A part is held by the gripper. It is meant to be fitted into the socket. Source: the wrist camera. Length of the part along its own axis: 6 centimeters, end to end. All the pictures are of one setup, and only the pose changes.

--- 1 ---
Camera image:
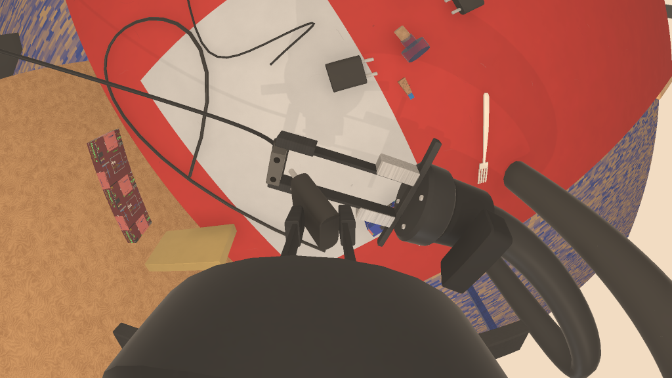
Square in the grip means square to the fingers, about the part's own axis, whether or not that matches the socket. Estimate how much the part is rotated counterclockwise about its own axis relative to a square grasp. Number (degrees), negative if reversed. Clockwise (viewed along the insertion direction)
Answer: -3
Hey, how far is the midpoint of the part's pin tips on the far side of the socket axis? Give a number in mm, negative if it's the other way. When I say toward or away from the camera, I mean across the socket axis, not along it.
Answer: 0.2
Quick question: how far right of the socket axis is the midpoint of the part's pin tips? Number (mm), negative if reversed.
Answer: 15.0
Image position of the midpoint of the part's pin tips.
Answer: x=291, y=179

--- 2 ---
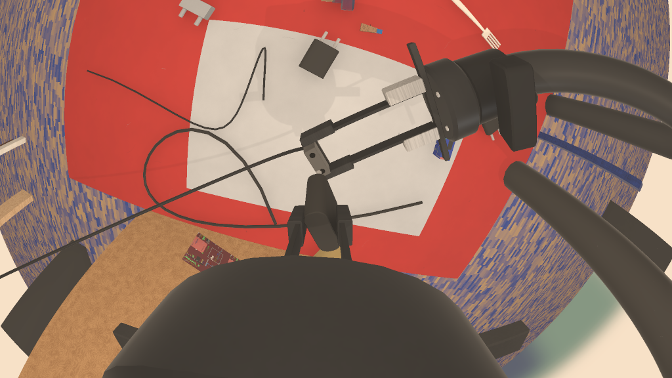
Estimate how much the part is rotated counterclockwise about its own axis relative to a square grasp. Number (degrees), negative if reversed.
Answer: 18
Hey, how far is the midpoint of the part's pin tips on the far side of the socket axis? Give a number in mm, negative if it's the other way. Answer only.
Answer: 2.9
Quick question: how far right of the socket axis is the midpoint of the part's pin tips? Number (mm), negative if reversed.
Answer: 2.4
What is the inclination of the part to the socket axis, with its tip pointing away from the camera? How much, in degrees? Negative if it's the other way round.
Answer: -2
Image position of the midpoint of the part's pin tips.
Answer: x=323, y=181

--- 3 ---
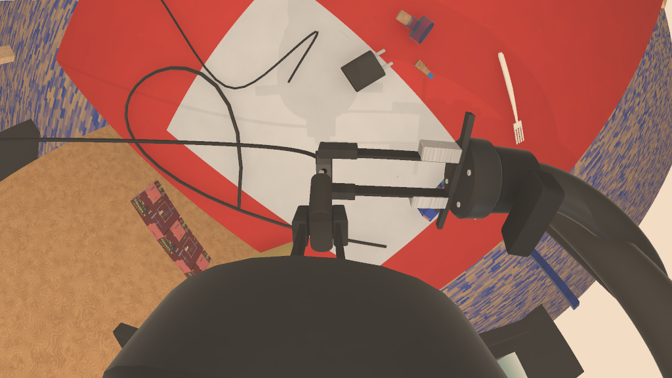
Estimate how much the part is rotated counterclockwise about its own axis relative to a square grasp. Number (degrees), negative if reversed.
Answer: 0
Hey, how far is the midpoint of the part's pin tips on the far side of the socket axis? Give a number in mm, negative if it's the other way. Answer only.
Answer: -0.3
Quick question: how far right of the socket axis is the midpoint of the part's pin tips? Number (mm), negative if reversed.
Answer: -1.9
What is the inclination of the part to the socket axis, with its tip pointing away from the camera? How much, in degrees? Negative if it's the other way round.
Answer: 0
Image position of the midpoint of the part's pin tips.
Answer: x=321, y=181

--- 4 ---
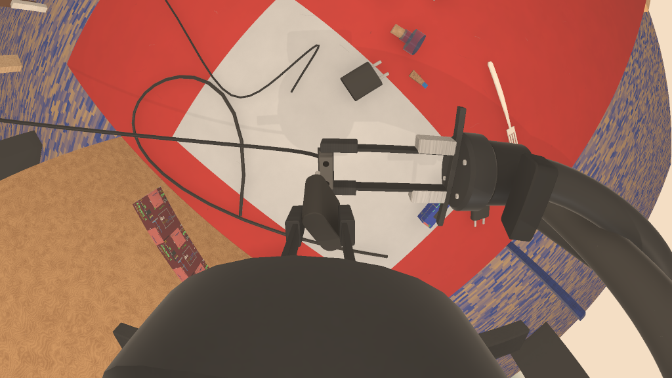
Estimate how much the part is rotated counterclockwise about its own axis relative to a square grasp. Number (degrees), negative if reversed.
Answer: 27
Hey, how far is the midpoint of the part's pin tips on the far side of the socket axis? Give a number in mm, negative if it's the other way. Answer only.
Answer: 1.1
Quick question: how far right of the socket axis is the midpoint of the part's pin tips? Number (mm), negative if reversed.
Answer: -2.5
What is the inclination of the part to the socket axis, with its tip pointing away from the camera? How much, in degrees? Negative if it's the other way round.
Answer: -7
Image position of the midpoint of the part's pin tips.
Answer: x=323, y=181

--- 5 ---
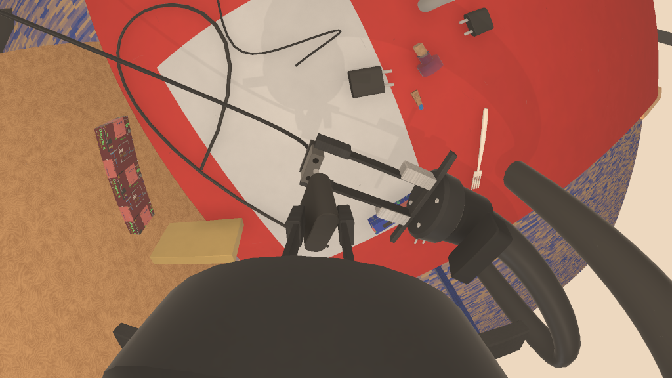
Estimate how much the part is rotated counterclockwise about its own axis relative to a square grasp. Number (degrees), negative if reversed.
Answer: -21
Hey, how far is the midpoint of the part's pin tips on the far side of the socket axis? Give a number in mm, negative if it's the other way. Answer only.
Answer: -0.3
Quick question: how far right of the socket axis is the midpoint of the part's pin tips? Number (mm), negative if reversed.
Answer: 0.1
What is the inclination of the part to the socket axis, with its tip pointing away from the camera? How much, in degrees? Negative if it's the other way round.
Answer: -2
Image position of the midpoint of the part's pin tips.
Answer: x=312, y=179

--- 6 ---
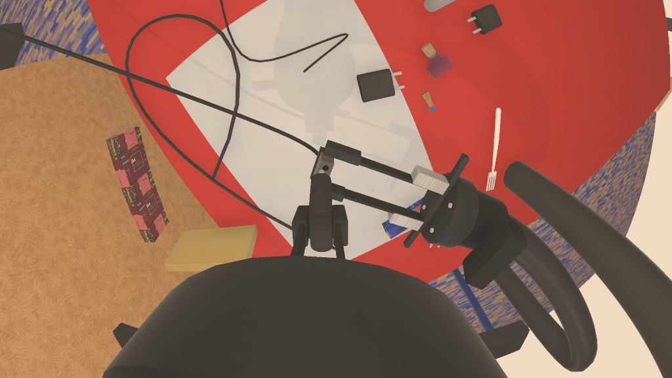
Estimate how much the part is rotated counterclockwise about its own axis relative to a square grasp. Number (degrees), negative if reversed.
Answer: 0
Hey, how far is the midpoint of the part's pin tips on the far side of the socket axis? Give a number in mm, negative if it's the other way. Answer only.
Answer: -2.4
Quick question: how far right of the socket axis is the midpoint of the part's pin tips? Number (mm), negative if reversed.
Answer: -0.3
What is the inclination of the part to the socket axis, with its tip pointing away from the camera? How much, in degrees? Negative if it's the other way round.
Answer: 0
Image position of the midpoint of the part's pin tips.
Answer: x=321, y=181

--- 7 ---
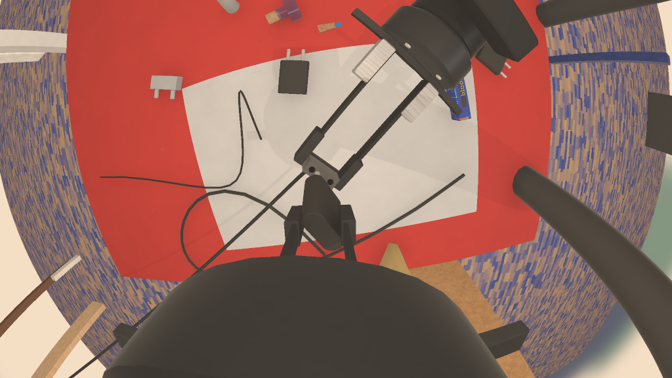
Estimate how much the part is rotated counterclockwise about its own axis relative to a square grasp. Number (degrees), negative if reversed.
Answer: 30
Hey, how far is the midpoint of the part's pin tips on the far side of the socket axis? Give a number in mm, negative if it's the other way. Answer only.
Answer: 4.5
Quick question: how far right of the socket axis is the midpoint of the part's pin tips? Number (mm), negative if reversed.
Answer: 0.9
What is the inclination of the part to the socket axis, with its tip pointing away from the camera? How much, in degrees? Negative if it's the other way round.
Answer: -10
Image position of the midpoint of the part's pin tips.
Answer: x=323, y=181

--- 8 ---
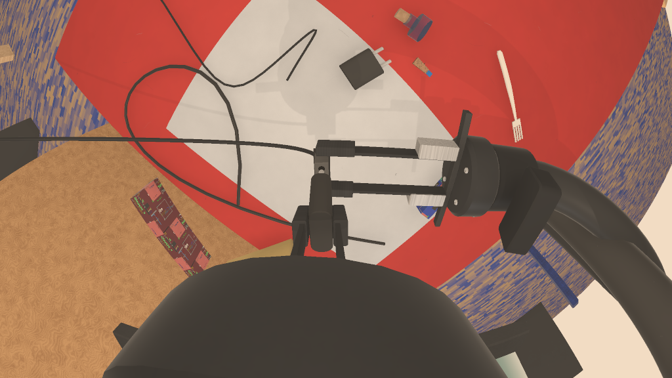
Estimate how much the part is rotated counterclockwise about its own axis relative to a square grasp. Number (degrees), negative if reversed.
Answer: 0
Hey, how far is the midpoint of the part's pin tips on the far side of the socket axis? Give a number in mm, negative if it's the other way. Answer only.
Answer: 0.0
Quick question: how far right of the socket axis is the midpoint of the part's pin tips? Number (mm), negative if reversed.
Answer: 0.0
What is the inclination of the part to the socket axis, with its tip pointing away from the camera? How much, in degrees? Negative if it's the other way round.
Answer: 0
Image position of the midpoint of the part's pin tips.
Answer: x=321, y=181
